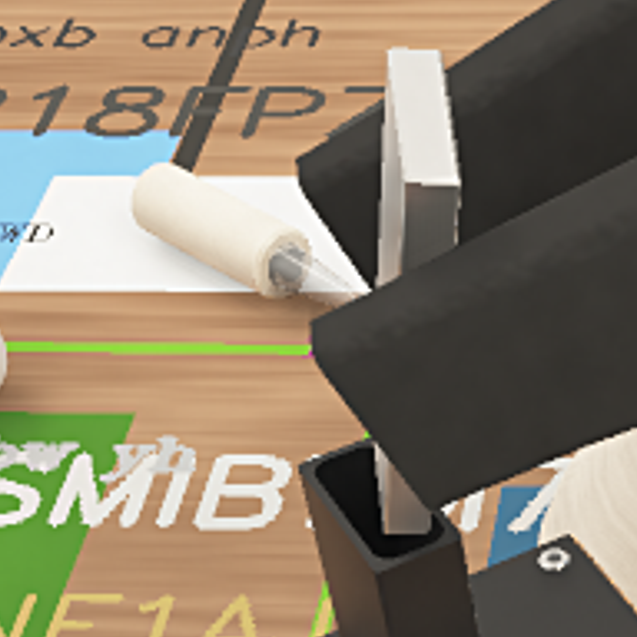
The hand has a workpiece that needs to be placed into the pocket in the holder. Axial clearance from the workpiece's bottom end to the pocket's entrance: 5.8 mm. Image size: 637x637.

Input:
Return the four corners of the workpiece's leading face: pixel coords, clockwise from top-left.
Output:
(374, 420), (411, 420), (425, 532), (386, 533)

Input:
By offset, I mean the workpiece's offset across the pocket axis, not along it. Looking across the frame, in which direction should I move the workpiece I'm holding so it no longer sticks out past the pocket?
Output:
To the left.

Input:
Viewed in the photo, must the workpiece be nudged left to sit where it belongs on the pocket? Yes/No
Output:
Yes

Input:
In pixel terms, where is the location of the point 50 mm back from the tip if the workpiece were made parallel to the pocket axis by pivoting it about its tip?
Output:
(325, 98)

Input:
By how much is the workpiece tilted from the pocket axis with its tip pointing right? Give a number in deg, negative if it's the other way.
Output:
-9

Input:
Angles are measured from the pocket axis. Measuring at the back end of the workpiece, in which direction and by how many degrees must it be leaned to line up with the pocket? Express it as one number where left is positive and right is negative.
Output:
+9°

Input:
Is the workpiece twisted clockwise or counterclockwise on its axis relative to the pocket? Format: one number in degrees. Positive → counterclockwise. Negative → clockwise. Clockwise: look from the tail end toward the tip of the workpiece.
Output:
-21

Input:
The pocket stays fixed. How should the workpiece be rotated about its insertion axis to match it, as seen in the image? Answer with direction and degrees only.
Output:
counterclockwise 21 degrees

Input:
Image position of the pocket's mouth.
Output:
(378, 500)

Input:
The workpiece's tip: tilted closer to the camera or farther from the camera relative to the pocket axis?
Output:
farther

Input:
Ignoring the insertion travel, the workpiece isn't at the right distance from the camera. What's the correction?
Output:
Move it farther from the camera.

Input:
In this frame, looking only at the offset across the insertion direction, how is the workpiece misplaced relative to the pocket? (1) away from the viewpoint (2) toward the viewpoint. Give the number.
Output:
2

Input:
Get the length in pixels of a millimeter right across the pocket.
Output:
8.0

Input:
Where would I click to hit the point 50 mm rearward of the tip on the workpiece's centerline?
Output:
(419, 170)

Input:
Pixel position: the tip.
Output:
(399, 476)

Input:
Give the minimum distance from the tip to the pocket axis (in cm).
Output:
0.5 cm
